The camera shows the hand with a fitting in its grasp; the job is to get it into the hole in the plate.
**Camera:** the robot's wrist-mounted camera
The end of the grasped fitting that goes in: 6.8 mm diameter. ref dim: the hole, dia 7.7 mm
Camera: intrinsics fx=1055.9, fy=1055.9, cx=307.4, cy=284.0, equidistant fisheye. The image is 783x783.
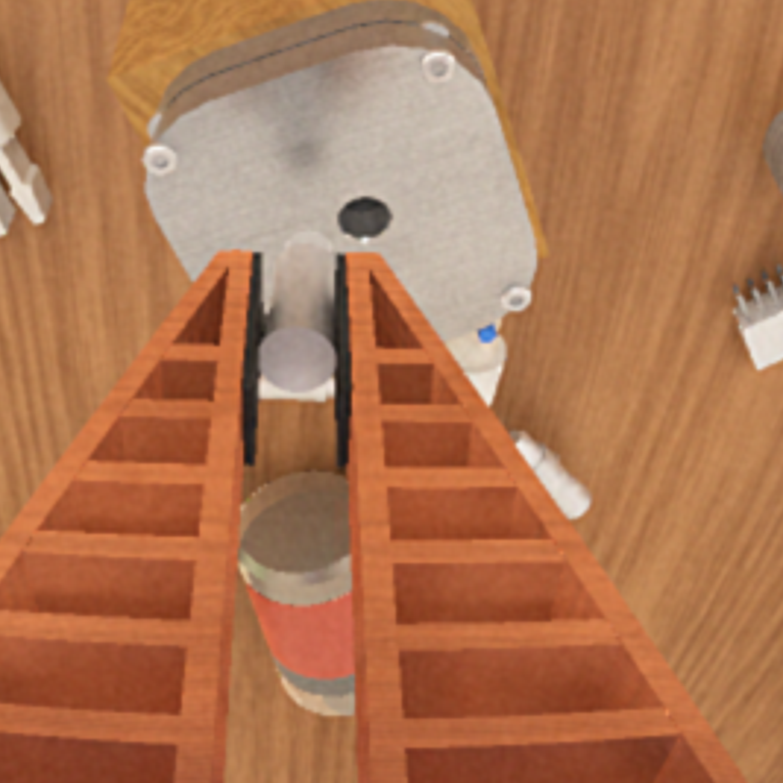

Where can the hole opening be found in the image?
[364, 219]
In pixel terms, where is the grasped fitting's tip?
[309, 247]
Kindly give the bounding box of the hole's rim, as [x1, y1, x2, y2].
[338, 198, 391, 240]
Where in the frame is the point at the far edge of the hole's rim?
[365, 239]
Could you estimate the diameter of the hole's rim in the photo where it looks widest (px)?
53 px
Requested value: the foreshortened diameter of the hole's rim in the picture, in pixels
41 px
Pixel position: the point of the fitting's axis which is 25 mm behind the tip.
[298, 343]
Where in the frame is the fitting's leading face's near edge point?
[308, 231]
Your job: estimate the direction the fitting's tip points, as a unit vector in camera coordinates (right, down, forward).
[0.05, -0.47, 0.88]
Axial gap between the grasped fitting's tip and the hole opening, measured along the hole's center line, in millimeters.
10 mm
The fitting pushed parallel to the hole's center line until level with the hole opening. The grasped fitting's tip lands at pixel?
[307, 201]
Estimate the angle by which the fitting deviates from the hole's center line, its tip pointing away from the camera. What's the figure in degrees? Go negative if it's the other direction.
+13
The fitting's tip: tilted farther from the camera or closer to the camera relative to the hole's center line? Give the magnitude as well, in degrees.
farther, 13°
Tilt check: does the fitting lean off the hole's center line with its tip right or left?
right
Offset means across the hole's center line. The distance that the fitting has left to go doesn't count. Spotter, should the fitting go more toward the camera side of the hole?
No
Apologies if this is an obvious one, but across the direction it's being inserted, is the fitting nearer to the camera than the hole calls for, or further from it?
nearer
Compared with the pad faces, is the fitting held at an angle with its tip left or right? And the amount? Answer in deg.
right, 3°
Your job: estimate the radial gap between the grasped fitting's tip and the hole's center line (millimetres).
9 mm
